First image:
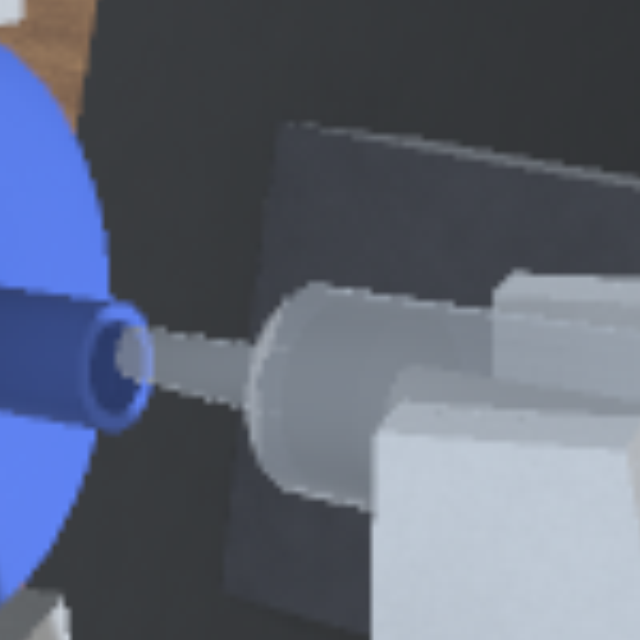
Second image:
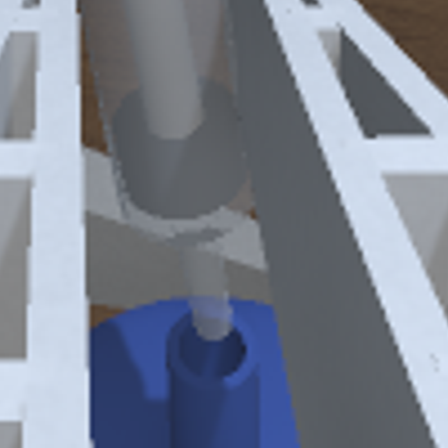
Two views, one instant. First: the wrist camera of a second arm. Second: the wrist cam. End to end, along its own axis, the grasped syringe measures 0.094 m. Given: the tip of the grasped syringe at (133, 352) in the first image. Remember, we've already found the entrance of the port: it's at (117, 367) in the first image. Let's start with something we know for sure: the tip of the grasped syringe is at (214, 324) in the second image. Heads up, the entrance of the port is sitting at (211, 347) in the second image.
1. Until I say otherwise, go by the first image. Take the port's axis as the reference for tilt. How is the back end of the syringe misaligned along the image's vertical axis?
Tilted down
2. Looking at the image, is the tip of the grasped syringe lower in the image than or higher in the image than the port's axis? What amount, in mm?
higher, 1.3 mm
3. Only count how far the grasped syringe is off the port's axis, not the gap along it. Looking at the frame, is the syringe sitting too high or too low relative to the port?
Too high
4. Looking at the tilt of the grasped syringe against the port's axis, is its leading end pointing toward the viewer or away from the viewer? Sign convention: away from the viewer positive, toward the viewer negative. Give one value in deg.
7
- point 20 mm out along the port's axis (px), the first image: (349, 399)
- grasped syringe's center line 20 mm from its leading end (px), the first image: (348, 396)
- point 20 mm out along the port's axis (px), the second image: (206, 182)
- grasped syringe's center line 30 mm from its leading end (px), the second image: (167, 76)
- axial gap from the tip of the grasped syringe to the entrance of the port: 1.5 mm
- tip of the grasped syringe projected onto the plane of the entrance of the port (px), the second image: (214, 336)
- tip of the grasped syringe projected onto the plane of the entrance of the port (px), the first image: (117, 349)
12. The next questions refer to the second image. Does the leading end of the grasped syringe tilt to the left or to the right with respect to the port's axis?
right
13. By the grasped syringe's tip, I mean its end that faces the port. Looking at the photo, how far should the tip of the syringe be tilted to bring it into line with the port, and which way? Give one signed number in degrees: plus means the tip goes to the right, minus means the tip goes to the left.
-7°
